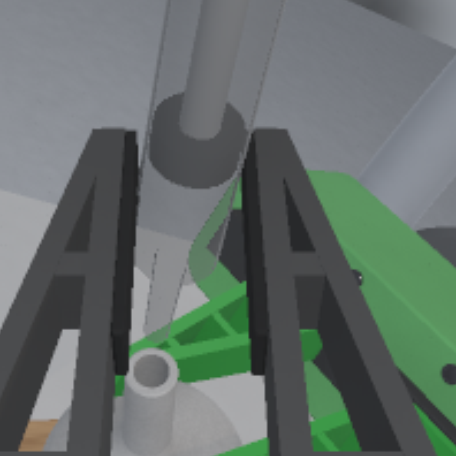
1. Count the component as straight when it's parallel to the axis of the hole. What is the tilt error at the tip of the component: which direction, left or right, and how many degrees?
Left, 4°
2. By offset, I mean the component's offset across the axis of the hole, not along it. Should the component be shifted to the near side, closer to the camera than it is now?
Yes
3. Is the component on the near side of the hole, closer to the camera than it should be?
No
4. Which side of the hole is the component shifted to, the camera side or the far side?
The far side, 4 mm.
